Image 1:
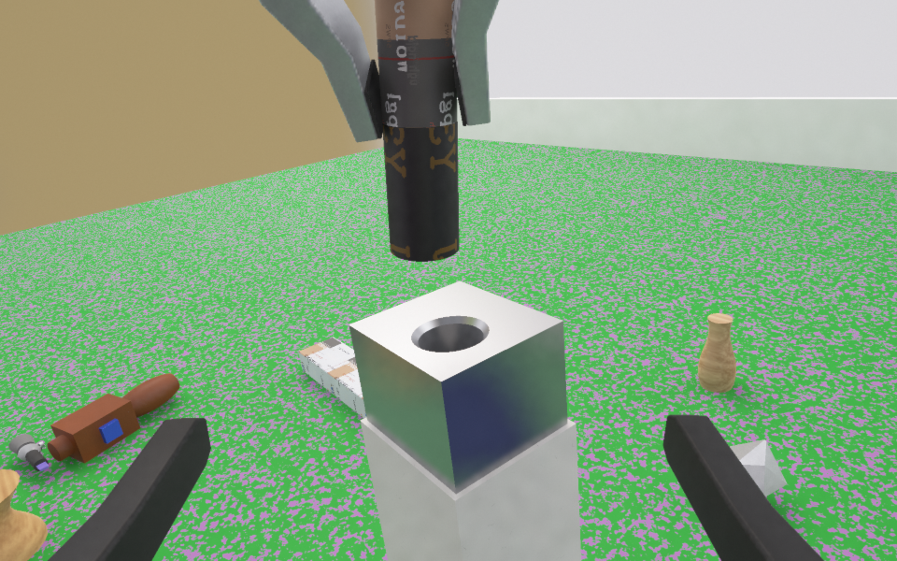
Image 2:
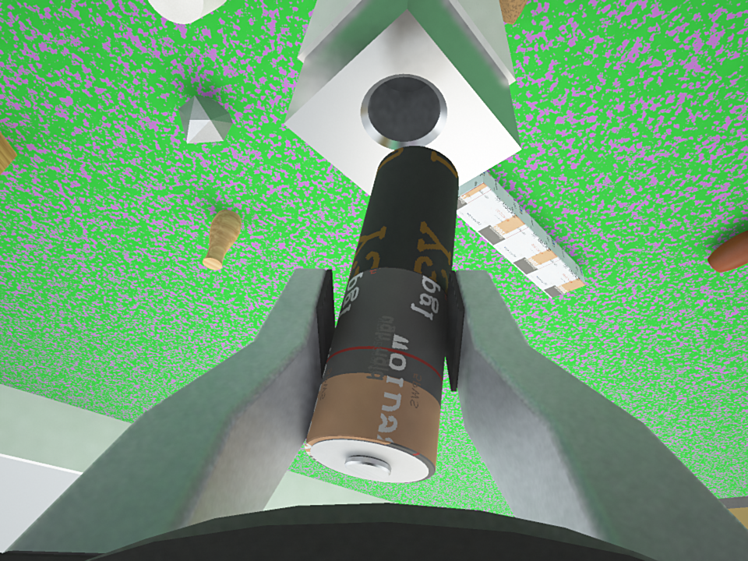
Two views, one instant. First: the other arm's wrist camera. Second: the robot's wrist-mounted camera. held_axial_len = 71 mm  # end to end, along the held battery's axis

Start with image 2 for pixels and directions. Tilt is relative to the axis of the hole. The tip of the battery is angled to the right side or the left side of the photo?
It is angled to the right side.
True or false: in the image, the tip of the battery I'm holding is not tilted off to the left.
True
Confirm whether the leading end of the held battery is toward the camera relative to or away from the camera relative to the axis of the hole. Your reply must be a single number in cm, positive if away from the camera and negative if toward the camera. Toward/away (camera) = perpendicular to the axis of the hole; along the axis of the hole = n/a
-0.10
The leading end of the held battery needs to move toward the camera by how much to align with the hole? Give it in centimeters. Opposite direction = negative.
-0.10
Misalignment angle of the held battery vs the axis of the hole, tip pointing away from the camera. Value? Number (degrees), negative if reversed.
+2
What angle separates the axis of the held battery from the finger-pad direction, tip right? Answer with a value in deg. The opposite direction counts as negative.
+8
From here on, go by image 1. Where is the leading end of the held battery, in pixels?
x=424, y=249
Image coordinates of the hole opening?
x=450, y=333
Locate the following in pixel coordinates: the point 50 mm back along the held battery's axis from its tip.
x=418, y=77
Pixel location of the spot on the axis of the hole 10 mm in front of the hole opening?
x=446, y=305
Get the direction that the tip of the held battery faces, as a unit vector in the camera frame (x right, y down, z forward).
[0.02, 0.91, 0.41]
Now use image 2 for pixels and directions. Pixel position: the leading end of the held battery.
x=417, y=180
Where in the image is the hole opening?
x=403, y=115
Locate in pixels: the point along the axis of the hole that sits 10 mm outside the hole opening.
x=402, y=136
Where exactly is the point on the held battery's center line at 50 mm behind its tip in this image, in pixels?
x=387, y=352
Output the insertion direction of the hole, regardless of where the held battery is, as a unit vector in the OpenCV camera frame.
[0.07, -0.79, 0.61]
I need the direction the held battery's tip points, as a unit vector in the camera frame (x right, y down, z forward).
[0.17, -0.77, 0.62]
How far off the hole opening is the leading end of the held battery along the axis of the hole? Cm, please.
2.95 cm
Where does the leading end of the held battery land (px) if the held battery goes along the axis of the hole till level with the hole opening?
x=418, y=112
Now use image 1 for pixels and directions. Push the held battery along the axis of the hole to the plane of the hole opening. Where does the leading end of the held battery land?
x=436, y=335
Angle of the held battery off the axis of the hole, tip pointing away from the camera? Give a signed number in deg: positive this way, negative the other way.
+3
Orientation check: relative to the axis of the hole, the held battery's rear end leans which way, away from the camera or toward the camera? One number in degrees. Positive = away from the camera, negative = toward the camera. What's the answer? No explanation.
-3
